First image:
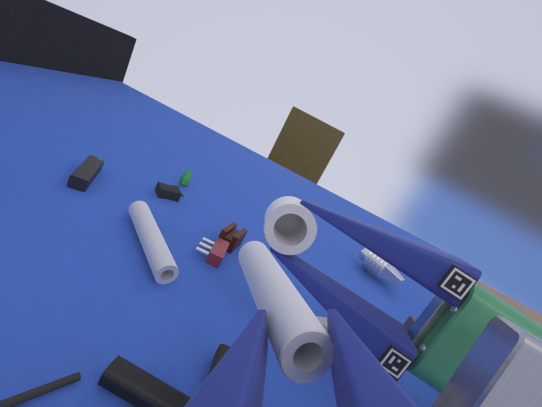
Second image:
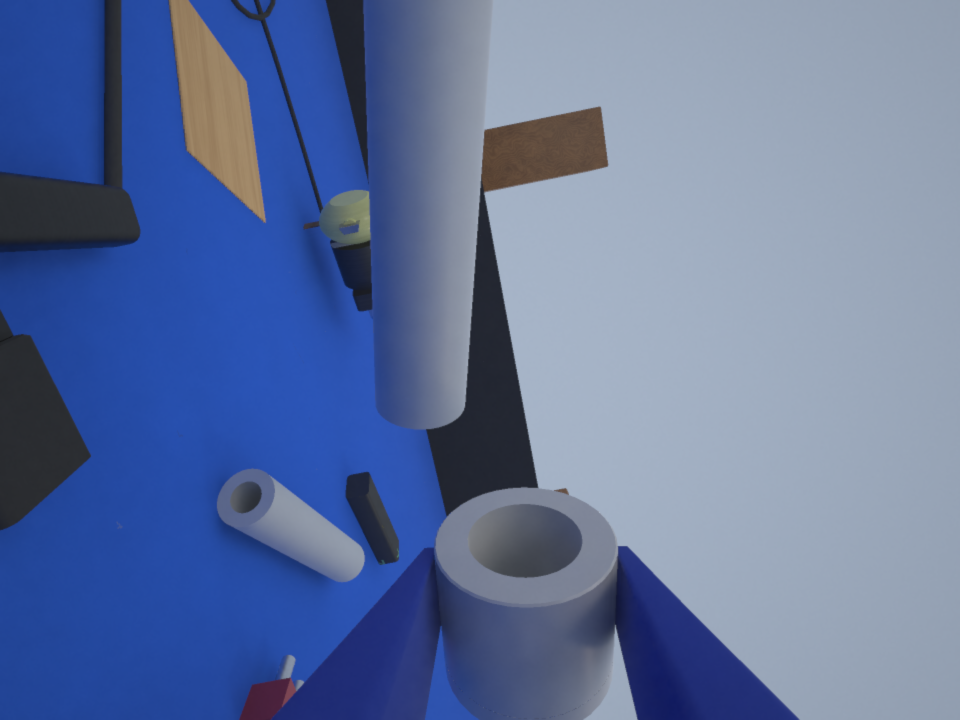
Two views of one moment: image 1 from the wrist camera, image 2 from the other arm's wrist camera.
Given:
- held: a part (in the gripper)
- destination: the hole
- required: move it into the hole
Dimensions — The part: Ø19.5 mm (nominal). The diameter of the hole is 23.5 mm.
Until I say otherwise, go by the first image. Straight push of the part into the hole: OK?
Not yet. Tilt the part's tail end 13° left, pivoting on its leading end. Move the part 24.7 mm right and 9.7 mm toward the camera. Then guide it straight in.
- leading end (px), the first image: (253, 255)
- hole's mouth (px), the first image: (290, 229)
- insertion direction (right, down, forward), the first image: [0.00, -0.18, 0.98]
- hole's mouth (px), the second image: (524, 537)
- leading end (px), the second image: (420, 401)
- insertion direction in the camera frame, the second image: [0.05, 0.93, 0.35]
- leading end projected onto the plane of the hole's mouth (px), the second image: (429, 496)
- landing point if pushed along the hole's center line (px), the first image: (255, 243)
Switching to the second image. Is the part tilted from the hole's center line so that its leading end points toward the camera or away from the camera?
away
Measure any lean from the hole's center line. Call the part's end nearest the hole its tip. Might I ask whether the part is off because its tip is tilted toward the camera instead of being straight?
No
